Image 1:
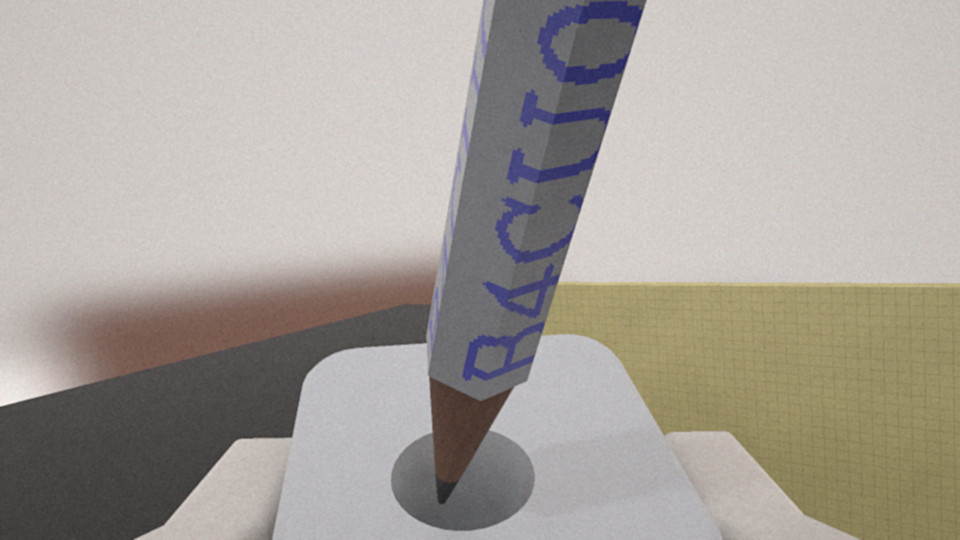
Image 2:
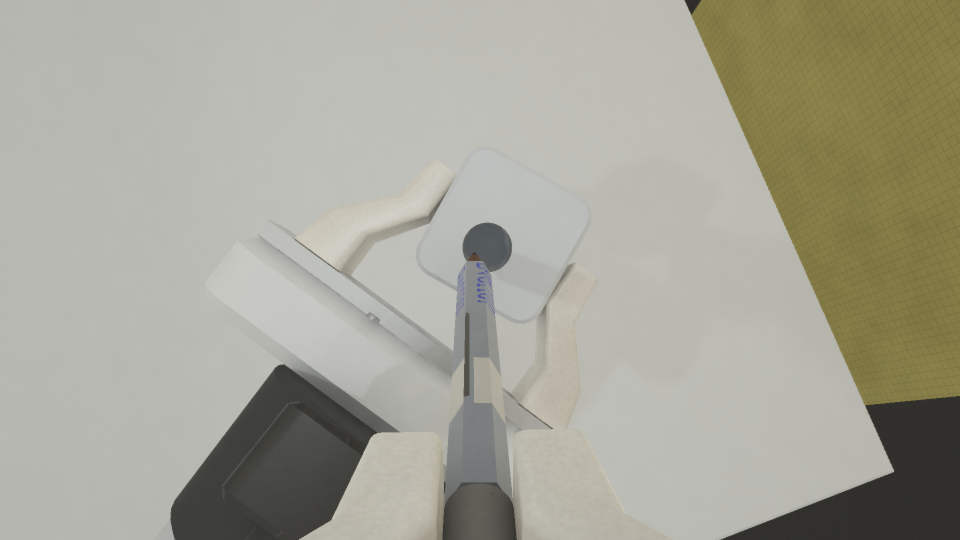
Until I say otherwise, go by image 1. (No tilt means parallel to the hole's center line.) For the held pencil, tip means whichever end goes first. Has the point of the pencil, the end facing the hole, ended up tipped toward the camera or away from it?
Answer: Away from it
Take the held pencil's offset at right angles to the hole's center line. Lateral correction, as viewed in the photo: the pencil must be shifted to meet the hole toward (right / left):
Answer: Right
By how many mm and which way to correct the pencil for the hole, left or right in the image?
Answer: 2.2 mm right
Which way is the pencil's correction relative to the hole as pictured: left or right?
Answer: Right
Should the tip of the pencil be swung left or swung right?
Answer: It should be swung right.
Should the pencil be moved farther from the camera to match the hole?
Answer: Yes
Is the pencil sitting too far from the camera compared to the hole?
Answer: No
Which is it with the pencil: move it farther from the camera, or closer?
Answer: Move it farther from the camera, 3.8 mm.
